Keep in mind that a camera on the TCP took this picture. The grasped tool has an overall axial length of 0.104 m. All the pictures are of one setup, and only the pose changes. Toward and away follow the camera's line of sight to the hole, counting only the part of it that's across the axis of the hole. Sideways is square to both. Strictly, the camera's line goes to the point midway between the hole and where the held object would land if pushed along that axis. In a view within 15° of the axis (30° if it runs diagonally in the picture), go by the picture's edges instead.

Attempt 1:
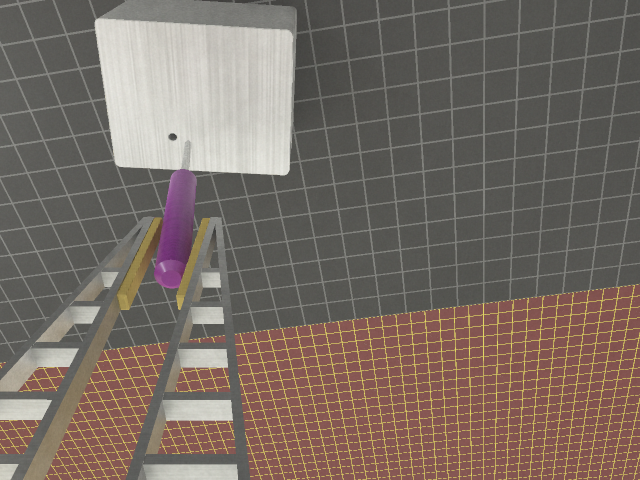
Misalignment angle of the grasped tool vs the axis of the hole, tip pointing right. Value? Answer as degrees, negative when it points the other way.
-6

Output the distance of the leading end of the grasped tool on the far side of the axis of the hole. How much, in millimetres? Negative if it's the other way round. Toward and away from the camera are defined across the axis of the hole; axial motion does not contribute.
-4.1

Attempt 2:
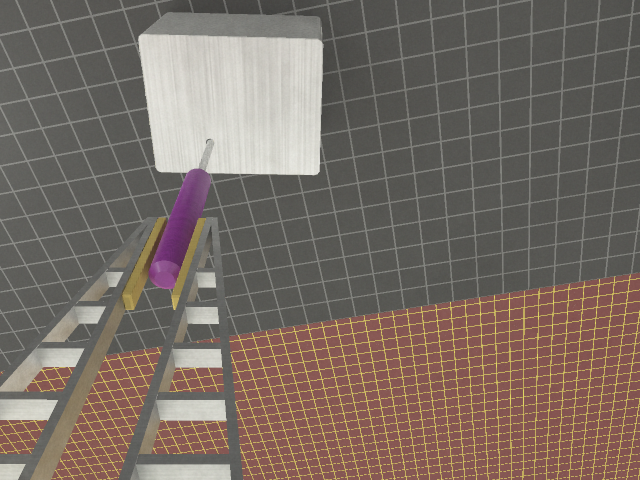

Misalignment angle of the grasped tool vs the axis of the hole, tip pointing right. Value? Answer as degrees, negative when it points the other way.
-1

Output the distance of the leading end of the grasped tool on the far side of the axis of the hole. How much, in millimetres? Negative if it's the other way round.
-9.0

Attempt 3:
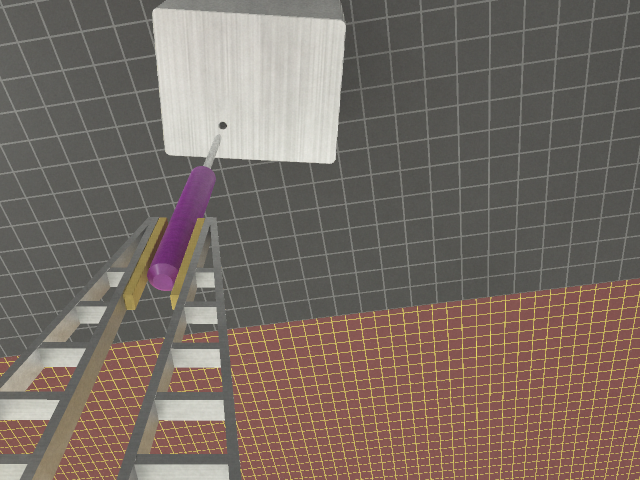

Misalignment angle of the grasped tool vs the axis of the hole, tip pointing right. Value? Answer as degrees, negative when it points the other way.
0

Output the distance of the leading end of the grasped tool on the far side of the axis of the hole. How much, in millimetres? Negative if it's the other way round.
0.0

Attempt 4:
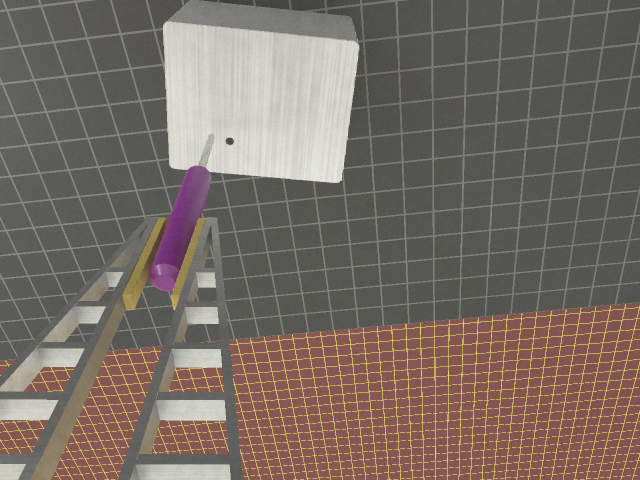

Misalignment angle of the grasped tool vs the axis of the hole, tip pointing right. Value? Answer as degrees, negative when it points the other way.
-2

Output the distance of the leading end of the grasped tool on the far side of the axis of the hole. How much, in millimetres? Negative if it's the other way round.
-1.8

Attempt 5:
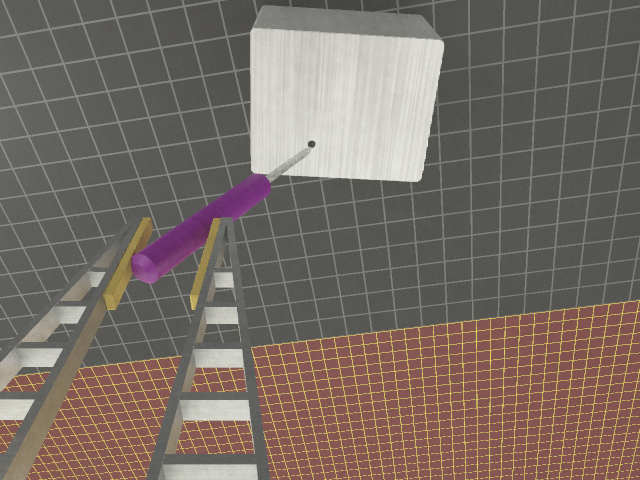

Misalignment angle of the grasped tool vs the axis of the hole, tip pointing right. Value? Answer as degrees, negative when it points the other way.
26

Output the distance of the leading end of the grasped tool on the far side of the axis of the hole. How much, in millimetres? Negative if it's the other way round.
-3.0

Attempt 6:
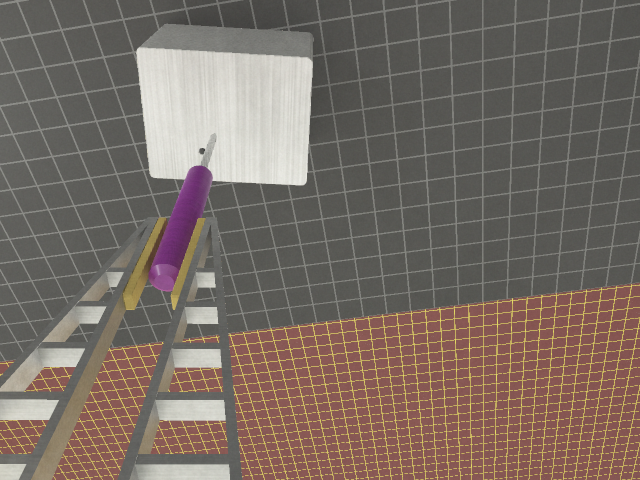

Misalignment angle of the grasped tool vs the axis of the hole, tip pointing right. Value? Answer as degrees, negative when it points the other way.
-1

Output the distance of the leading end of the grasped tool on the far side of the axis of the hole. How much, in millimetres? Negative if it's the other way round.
-21.8

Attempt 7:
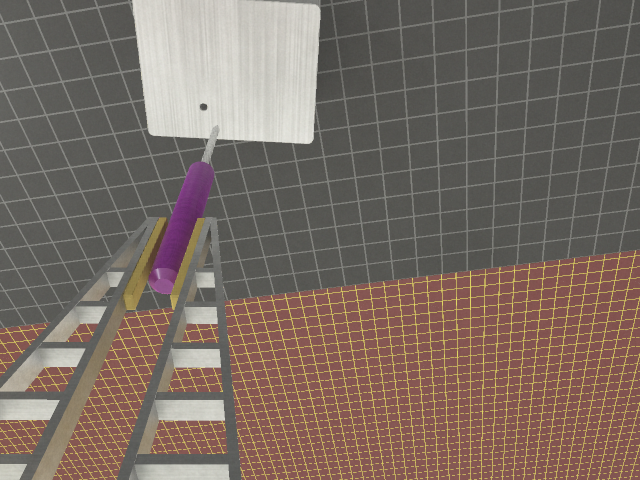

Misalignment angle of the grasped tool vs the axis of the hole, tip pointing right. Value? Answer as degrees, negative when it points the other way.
0

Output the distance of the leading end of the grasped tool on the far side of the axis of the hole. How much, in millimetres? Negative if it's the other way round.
-5.0

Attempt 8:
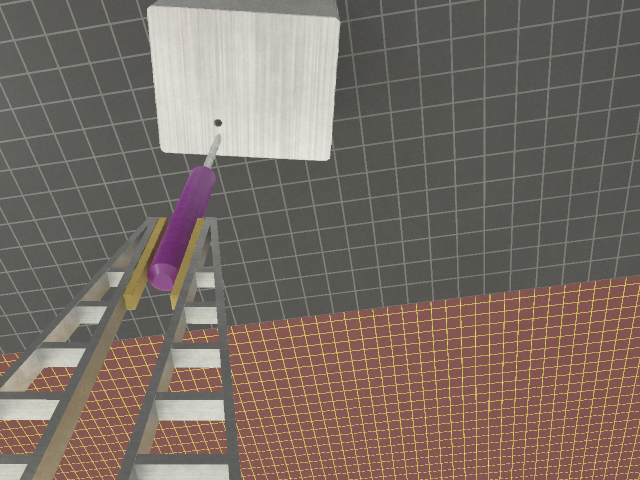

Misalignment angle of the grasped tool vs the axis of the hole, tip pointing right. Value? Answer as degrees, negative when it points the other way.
0
